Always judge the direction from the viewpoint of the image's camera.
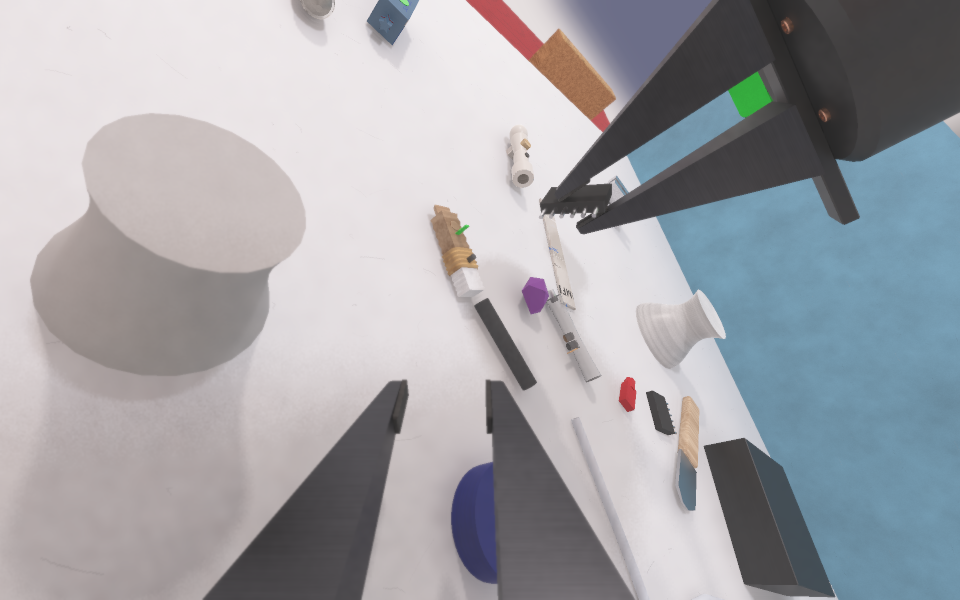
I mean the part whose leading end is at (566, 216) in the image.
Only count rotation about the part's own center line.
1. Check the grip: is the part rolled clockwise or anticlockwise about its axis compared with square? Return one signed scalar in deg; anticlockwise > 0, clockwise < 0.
-28
